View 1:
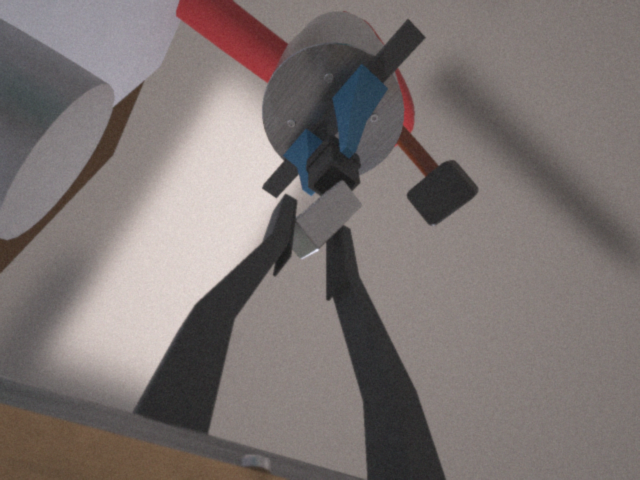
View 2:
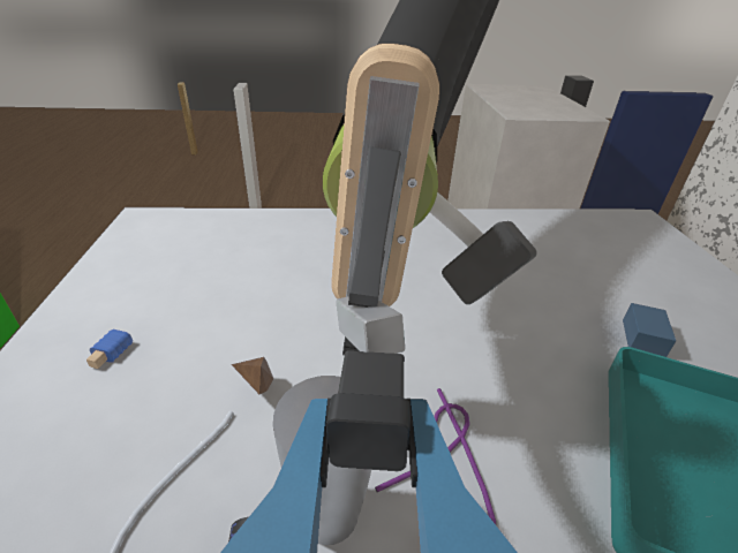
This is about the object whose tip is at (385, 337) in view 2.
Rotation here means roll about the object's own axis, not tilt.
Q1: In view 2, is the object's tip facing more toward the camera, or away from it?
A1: Toward
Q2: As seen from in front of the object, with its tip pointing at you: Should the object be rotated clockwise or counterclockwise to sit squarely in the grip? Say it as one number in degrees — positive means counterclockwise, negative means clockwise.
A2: -3
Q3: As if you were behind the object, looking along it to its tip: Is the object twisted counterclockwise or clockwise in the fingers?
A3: Clockwise
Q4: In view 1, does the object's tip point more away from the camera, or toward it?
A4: Away
